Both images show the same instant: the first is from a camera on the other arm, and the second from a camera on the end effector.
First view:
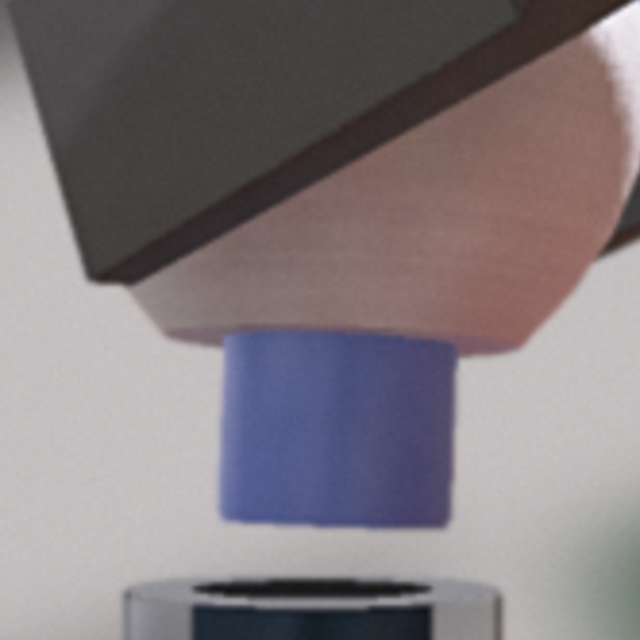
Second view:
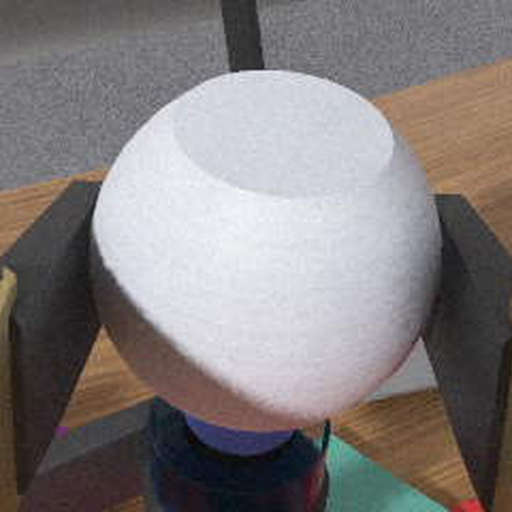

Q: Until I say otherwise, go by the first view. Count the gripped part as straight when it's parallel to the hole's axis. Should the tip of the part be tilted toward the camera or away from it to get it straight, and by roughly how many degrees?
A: Away from the camera, 2°
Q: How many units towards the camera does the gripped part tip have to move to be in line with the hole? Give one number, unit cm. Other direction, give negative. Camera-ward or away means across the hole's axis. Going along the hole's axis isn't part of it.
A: -0.1
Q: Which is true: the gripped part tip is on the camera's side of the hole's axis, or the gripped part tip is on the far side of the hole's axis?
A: Camera's side
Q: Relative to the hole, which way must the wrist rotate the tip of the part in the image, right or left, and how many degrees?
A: Right, 2 degrees
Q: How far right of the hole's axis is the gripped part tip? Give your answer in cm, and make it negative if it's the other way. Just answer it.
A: 0.2
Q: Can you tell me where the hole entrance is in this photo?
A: [312, 588]
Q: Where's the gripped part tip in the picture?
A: [334, 526]
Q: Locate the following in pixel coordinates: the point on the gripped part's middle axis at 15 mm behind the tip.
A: [341, 347]
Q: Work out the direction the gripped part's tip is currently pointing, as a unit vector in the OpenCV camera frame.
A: [-0.04, 0.99, -0.16]
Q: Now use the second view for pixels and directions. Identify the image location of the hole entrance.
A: [239, 421]
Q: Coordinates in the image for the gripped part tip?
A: [240, 412]
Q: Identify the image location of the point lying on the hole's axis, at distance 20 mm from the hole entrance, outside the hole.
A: [244, 348]
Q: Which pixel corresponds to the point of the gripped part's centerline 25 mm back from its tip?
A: [255, 315]
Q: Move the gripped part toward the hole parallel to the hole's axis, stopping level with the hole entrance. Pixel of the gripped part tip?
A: [239, 430]
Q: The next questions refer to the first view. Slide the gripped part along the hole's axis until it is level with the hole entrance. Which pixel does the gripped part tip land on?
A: [334, 589]
